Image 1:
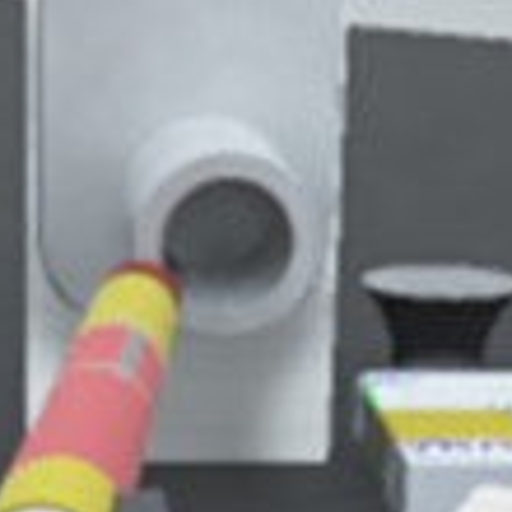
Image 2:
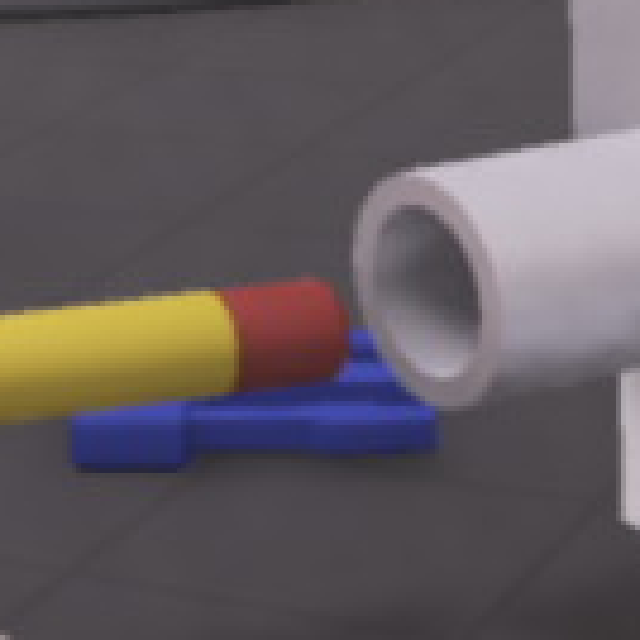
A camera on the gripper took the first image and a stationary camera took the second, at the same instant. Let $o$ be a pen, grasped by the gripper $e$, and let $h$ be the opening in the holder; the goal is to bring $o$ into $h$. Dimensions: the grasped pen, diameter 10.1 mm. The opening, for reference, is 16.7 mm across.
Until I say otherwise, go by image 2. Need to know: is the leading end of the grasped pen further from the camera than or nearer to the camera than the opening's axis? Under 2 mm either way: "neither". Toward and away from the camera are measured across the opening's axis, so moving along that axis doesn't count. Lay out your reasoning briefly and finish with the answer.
Leading end at (329, 329), opening at (425, 290)
Gap along the axis ≈ 3.5 mm
Pushed straight in, it lands at (359, 323)
Its miss has a component of 72.6 px further from the camera
Scale that way ≈ 5.89 px/mm
Offset = 72.6 / 5.89 = 12.3 mm
So: further

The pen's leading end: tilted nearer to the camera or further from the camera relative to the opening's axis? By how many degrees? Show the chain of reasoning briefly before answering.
If it were straight, the pen would be seen about 57° from end-on
It's seen about 62° from end-on
Its tail end leans 62 - 57 = 5° further from the camera, so its leading end points nearer to the camera
So: nearer, 5°
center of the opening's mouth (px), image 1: (227, 244)
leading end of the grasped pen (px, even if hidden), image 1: (139, 299)
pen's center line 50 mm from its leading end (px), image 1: (108, 384)
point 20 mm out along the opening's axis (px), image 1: (242, 275)
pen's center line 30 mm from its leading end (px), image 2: (49, 364)
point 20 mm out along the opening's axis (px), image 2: (248, 326)
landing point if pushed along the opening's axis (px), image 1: (138, 293)

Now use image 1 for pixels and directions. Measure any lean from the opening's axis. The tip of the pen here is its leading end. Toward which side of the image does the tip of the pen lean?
Right

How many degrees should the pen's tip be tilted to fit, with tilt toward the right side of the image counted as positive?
-6°
